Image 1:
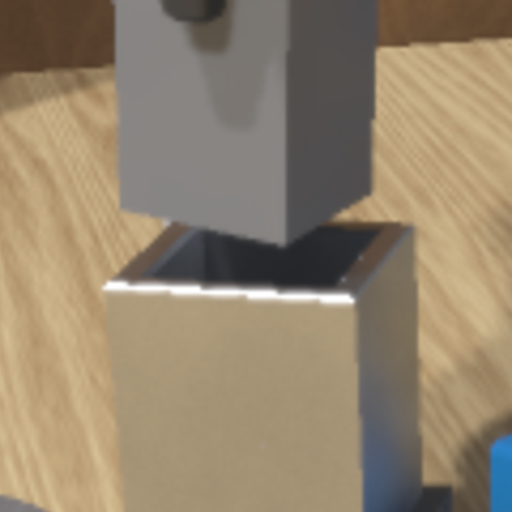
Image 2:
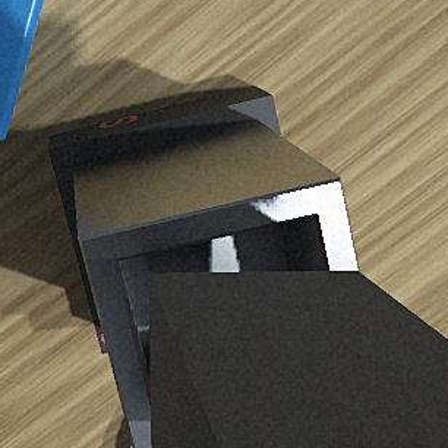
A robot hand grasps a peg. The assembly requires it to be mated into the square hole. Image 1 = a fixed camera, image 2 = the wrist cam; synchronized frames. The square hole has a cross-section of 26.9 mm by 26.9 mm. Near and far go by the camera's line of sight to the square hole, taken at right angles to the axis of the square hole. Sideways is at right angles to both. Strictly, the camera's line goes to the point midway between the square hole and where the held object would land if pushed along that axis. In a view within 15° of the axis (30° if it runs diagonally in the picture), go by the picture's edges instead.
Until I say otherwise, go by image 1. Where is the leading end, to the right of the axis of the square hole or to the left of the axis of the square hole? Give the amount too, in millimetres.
Left, 2 mm

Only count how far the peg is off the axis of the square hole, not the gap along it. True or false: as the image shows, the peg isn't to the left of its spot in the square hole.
False

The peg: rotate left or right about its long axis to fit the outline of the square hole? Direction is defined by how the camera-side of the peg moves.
Right

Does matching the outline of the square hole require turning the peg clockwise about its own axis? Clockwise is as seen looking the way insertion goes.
No

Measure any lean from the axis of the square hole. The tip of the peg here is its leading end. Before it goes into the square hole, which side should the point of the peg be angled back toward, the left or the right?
It should be angled back toward the right.

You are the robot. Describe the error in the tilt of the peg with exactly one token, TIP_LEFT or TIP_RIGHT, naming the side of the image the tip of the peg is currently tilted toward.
TIP_LEFT

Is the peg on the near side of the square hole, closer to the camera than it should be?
No

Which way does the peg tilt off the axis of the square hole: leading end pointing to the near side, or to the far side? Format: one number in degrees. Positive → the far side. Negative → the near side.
+3

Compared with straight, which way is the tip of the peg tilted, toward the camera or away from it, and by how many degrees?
Away from the camera, 3°

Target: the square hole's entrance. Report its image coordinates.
[264, 252]

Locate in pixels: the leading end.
[247, 202]

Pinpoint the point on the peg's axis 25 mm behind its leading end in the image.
[248, 22]

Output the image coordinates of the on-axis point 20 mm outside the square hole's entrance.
[256, 111]

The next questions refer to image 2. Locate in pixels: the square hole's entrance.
[236, 330]

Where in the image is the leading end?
[252, 371]

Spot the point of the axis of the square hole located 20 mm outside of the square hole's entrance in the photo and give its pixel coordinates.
[279, 415]

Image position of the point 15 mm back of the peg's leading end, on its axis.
[290, 434]

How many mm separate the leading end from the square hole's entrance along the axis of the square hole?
7 mm

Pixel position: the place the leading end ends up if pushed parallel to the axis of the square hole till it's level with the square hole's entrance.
[239, 344]

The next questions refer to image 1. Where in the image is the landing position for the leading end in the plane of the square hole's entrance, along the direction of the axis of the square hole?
[250, 251]

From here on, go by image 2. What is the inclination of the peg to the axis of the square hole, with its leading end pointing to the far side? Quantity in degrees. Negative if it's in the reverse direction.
+4

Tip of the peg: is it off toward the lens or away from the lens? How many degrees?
Away from the lens, 4°
